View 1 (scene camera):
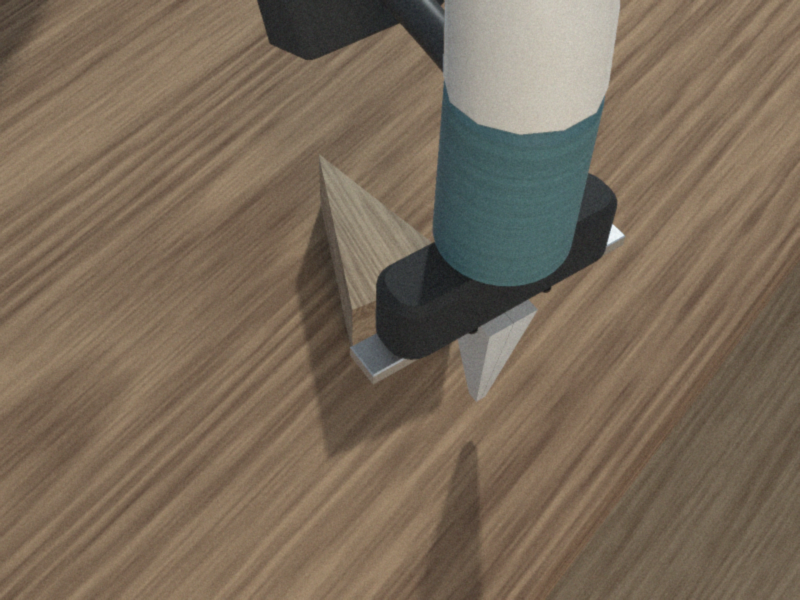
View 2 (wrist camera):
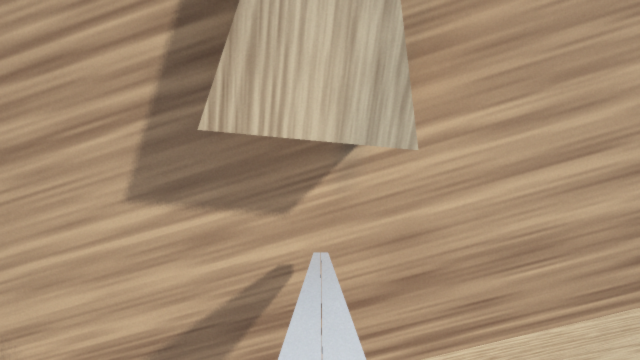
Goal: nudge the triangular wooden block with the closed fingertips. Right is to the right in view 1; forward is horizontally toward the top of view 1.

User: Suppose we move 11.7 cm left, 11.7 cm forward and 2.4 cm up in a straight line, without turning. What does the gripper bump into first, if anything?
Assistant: The triangular wooden block
